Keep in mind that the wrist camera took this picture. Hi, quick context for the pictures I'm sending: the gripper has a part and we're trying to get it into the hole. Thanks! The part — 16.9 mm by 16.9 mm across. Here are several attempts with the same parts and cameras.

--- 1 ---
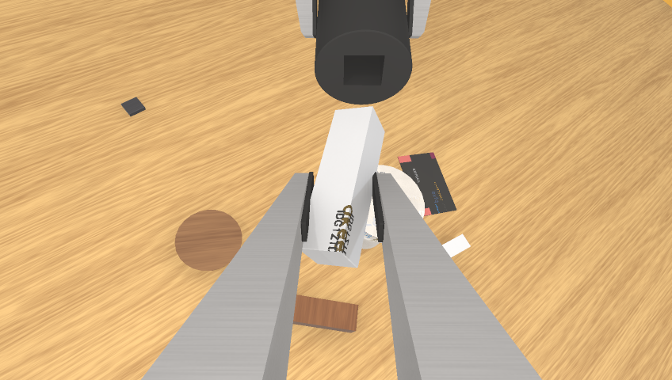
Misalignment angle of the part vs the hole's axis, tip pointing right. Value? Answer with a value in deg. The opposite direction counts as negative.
+12
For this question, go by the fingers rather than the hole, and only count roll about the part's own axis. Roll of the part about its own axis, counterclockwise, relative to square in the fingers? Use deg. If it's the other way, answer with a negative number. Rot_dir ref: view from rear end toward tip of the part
+23
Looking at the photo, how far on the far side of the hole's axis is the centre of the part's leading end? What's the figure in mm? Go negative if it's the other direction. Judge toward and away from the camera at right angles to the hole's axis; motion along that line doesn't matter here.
+3
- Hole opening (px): (363, 71)
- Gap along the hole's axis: 27 mm

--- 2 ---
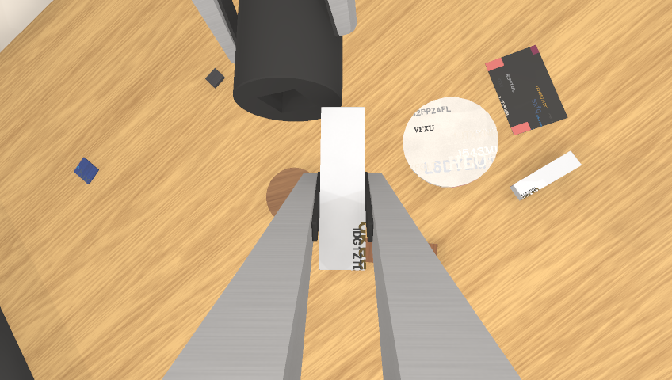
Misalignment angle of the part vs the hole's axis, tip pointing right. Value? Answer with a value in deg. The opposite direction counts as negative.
0
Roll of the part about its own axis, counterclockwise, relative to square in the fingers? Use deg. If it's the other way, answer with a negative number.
0
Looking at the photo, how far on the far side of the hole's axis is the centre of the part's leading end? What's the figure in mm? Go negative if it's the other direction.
-2
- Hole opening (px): (287, 101)
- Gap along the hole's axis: 5 mm

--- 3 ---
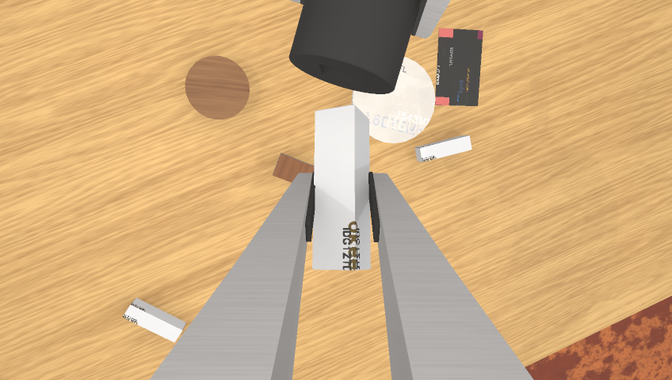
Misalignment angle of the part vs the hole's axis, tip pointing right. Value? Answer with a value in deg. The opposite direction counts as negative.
-15
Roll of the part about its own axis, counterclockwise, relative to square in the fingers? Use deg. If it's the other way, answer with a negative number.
+23
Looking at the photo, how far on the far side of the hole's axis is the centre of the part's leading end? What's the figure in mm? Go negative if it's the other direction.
0
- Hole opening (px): (341, 75)
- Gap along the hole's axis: 15 mm

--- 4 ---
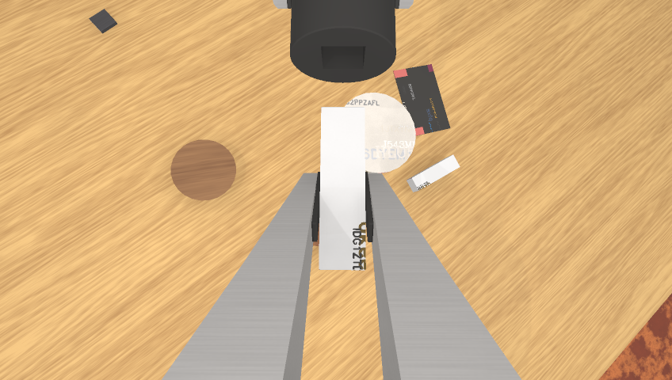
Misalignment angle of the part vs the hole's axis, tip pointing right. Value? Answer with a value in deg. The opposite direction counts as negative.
0
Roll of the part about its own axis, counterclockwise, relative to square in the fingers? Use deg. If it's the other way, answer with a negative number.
0
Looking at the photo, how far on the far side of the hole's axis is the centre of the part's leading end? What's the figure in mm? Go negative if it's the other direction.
0
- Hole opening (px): (343, 58)
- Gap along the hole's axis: 25 mm

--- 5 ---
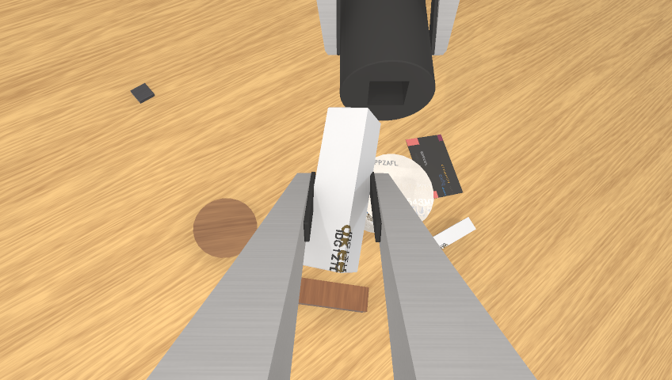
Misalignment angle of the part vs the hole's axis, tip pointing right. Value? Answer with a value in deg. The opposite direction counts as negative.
+11
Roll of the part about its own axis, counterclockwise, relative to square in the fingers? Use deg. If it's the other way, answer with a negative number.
+22
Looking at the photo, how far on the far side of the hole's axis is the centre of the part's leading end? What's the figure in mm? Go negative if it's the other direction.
-18
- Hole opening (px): (387, 93)
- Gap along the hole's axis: 23 mm

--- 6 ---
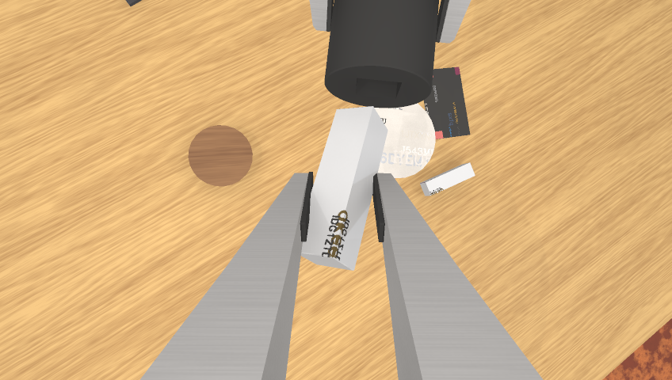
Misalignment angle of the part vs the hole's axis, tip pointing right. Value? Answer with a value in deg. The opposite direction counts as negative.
+8
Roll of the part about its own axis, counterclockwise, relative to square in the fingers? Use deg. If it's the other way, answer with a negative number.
+27
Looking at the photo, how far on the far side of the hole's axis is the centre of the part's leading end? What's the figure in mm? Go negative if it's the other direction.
+3
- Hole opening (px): (377, 89)
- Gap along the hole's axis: 13 mm

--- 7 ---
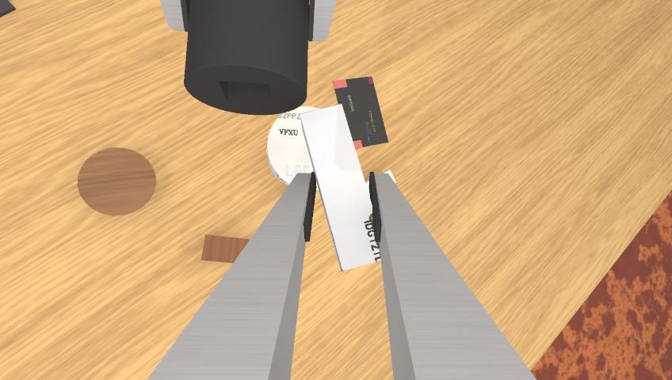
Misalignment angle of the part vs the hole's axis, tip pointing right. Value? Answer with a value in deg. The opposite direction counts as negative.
-15
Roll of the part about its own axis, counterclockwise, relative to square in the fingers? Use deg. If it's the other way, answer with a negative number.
-3
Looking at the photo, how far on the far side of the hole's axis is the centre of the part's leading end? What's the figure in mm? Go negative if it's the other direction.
+10
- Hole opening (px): (247, 93)
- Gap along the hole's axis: 4 mm

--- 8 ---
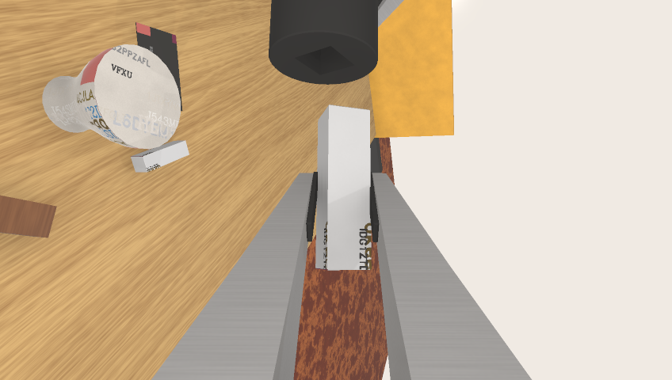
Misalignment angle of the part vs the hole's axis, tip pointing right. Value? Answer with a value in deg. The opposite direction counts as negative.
-1
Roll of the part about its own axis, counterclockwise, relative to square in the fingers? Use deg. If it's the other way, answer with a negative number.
-18
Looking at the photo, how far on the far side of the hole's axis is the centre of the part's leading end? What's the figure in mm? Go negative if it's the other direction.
+2
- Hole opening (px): (325, 61)
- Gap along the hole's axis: 22 mm
